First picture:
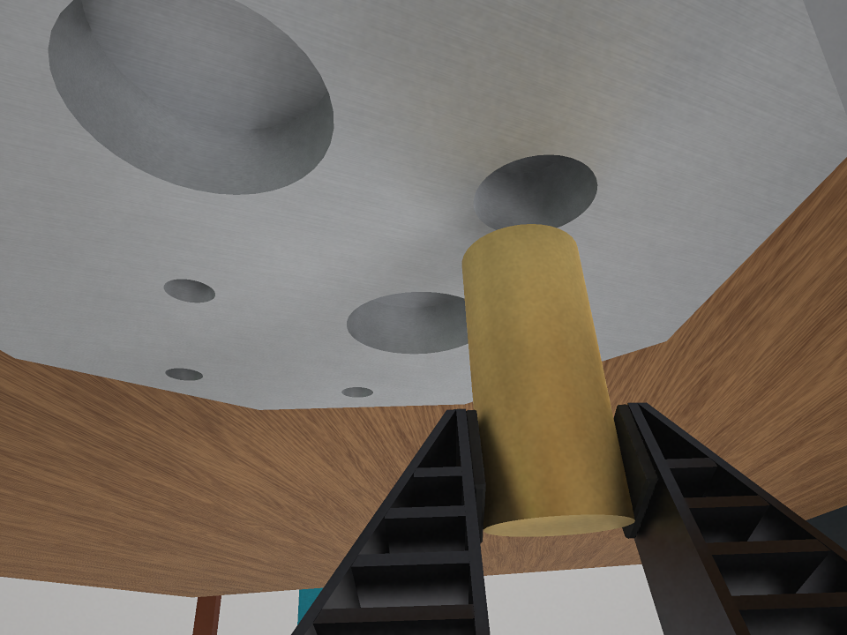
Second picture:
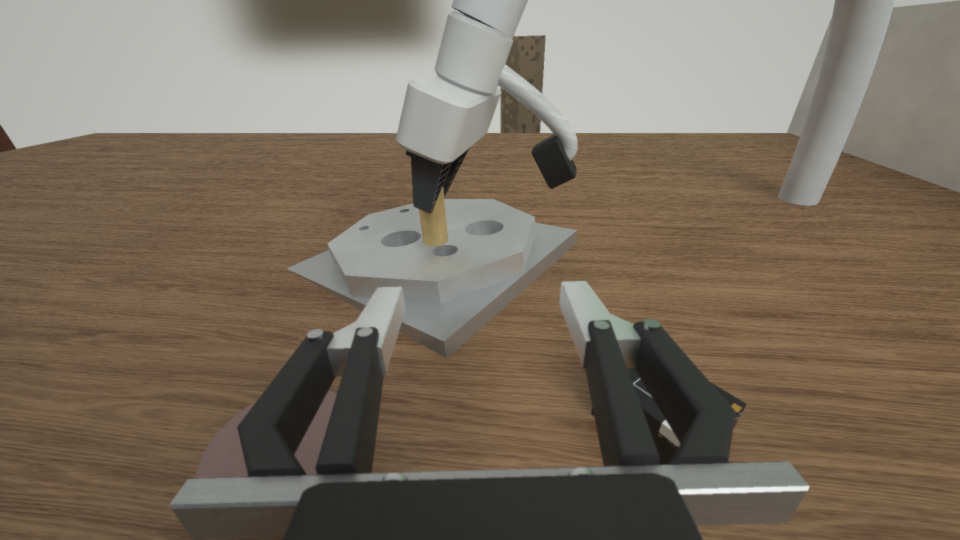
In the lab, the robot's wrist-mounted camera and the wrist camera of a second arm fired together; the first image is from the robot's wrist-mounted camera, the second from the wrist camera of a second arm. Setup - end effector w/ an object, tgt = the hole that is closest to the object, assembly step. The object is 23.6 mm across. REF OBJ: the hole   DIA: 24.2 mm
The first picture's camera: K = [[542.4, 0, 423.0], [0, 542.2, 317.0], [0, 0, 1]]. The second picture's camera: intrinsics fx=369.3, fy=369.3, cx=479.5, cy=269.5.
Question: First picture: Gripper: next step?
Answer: Swing the object's rear end 2 degrees to the far side, pivoting on its tip. Shift the object 5 mm right and 8 mm to the near side. Then push it straight in.
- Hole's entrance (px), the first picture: (534, 198)
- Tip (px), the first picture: (519, 260)
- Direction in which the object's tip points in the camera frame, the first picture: [-0.03, -0.88, 0.48]
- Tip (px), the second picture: (435, 240)
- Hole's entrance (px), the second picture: (445, 250)
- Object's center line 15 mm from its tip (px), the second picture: (434, 226)
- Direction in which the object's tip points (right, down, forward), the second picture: [0.05, 0.87, 0.49]
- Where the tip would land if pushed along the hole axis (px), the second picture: (437, 248)
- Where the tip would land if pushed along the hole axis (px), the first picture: (514, 226)
